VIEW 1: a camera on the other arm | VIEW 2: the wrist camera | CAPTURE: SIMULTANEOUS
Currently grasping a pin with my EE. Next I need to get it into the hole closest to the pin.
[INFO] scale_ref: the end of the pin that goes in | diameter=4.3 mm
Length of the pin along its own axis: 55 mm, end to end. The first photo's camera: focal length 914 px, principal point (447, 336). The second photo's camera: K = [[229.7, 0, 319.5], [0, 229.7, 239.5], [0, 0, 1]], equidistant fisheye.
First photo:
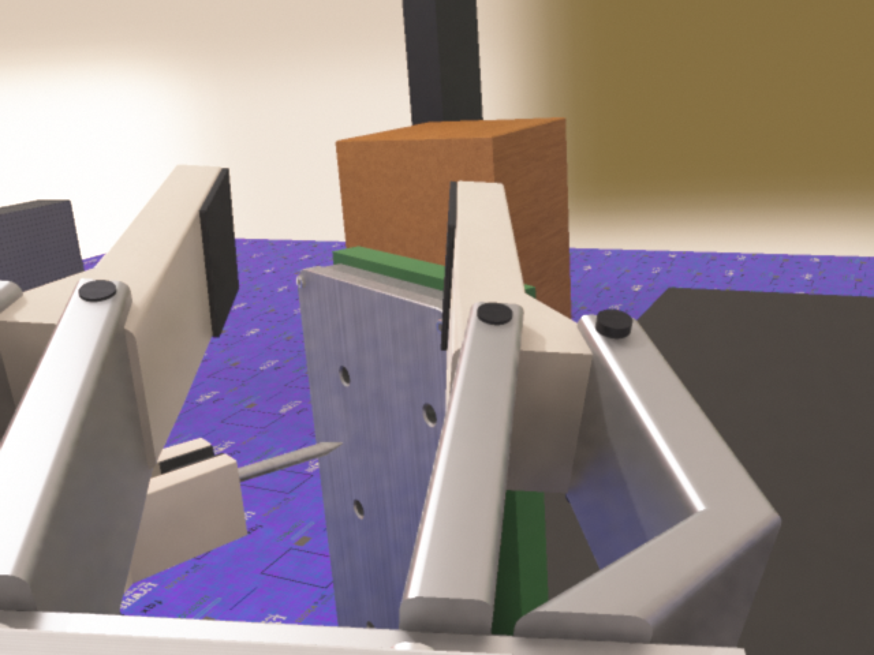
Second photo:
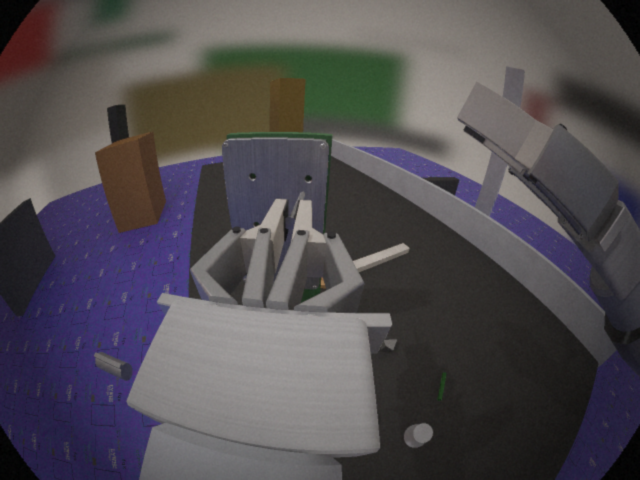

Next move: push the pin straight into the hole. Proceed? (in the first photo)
Not yet. Swing the pin's back end 2 degrees towards the camera, pivoting on its tip. Then push it straight in.
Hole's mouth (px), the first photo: (429, 415)
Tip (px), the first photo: (342, 443)
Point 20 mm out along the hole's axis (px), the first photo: (379, 431)
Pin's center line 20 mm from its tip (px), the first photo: (284, 461)
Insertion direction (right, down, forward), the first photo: [0.80, -0.22, 0.55]
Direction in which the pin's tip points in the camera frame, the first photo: [0.83, -0.22, 0.52]
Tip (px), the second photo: (303, 191)
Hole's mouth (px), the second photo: (308, 178)
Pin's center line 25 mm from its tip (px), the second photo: (298, 203)
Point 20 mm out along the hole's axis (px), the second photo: (306, 186)
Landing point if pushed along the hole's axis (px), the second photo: (307, 178)
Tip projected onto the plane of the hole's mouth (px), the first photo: (428, 414)
